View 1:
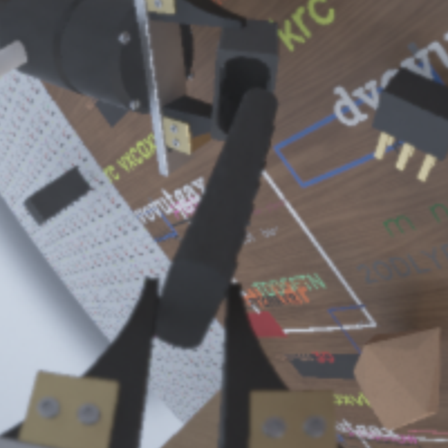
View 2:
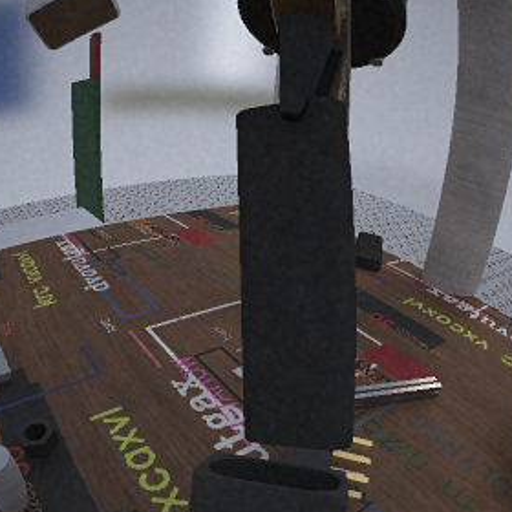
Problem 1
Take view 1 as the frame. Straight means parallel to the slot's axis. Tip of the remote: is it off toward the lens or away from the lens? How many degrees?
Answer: Away from the lens, 6°

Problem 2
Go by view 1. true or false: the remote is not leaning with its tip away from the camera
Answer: false

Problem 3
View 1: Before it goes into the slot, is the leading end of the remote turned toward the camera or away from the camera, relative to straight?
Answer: away

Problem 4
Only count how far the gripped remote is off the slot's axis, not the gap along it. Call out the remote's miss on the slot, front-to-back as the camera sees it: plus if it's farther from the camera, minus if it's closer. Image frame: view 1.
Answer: +5 mm

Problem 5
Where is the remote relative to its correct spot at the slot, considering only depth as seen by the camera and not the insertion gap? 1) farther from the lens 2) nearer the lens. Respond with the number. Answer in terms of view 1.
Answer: 1

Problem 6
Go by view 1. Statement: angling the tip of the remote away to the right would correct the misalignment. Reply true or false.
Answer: false

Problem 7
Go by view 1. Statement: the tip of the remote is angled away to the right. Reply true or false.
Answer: true

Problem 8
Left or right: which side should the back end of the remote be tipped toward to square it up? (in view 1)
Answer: Right

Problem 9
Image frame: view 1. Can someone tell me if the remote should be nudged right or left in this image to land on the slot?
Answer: It should be nudged left.

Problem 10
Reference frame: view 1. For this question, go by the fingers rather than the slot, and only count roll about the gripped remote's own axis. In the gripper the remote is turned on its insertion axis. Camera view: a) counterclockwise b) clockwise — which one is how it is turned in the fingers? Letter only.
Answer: b

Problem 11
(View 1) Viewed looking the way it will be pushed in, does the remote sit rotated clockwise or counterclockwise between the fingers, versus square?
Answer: clockwise

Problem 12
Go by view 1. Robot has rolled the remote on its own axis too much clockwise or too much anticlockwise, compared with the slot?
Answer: clockwise

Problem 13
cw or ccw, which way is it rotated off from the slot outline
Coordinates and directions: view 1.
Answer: cw

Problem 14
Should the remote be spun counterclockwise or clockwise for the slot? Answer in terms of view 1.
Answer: Counterclockwise
